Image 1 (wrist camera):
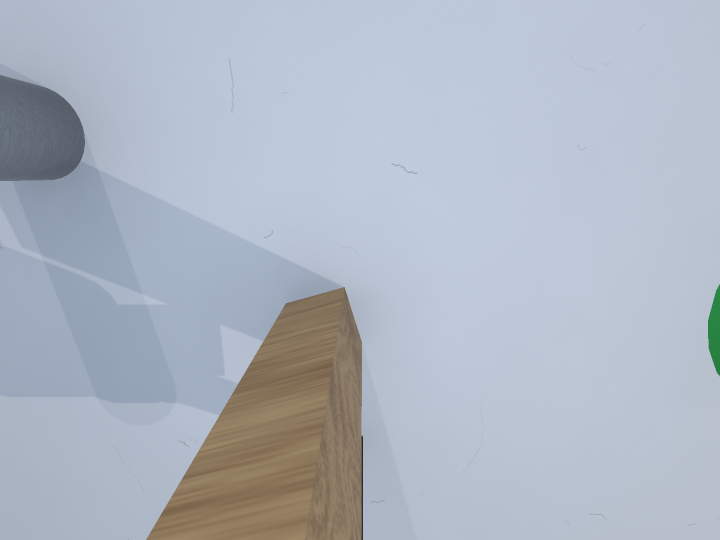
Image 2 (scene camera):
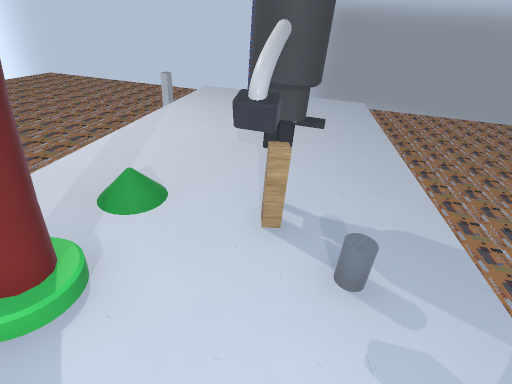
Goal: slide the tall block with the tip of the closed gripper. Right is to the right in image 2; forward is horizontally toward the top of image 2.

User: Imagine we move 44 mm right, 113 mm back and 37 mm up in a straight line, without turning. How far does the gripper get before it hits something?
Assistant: About 33 mm
